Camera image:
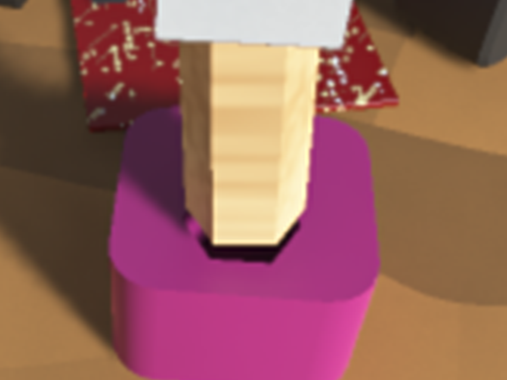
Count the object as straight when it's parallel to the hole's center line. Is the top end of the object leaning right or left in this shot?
Left.

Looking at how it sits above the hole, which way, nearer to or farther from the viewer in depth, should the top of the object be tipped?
Toward the viewer

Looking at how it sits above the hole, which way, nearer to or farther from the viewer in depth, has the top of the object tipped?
Away from the viewer

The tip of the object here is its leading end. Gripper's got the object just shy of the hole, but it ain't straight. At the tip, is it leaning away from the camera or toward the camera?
Toward
